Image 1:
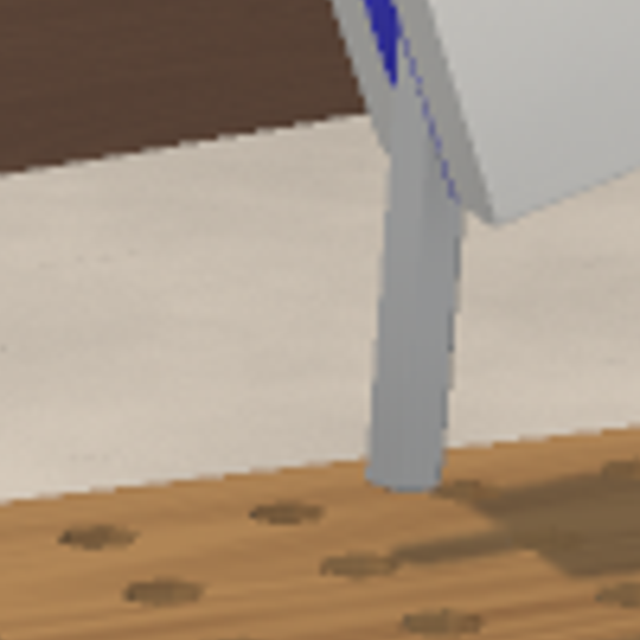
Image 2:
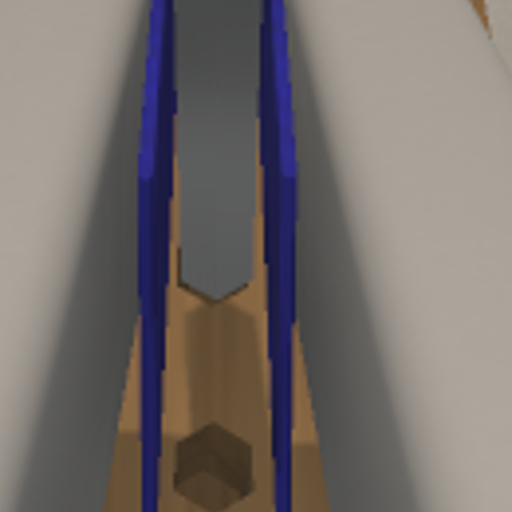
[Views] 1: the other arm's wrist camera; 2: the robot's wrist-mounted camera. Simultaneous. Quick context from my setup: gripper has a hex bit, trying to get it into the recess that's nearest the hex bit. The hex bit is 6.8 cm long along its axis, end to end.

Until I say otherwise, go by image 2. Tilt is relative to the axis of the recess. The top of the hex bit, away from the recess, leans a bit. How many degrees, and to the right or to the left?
5° to the left
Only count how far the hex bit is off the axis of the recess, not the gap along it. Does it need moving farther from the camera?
Yes.
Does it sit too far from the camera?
No.
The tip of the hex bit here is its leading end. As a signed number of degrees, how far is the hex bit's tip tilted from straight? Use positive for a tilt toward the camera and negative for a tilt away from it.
-3°
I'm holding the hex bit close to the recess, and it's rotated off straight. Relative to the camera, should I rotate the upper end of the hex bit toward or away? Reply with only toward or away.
away
